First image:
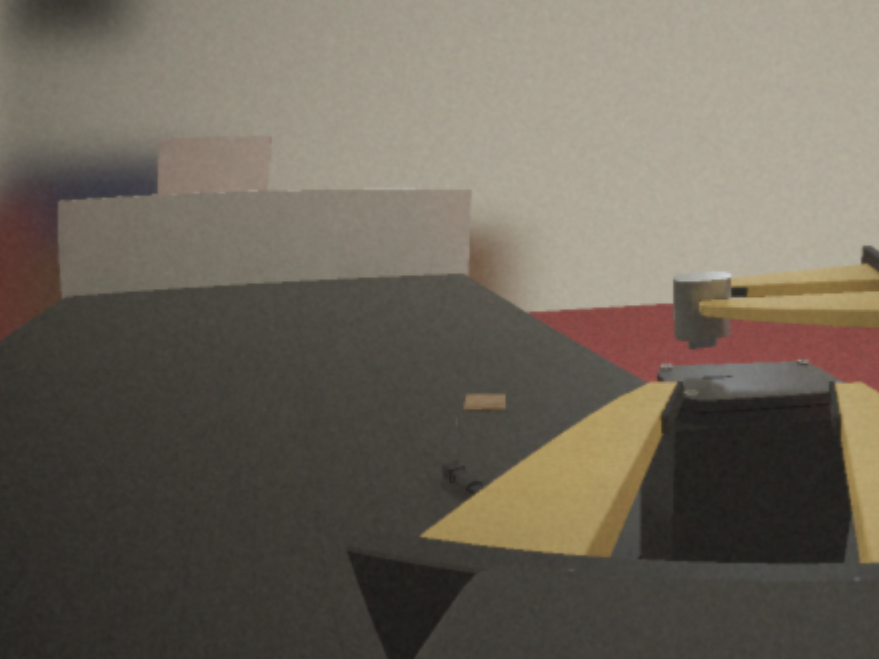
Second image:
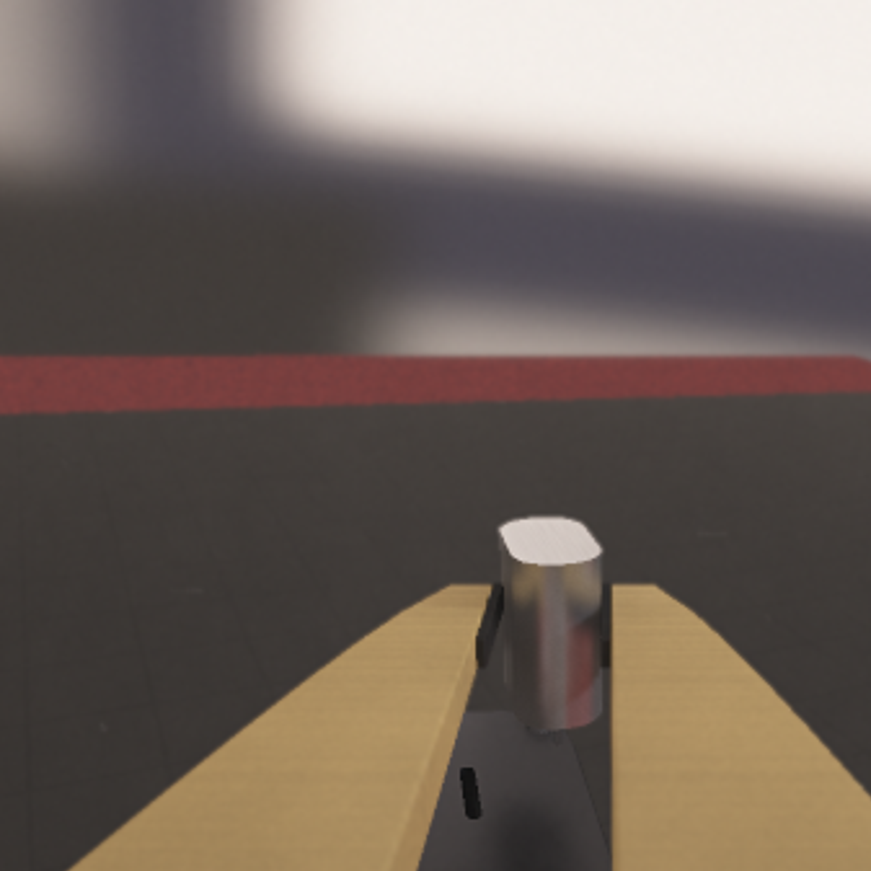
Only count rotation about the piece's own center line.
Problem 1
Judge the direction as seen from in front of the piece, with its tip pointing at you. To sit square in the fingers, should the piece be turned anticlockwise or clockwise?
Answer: anticlockwise
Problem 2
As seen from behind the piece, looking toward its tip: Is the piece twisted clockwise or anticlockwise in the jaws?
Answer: anticlockwise
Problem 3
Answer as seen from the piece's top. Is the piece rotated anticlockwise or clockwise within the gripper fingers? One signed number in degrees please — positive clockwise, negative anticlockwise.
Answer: -13
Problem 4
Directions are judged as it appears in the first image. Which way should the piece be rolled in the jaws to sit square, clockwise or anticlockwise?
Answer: clockwise
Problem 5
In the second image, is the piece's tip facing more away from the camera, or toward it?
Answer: away
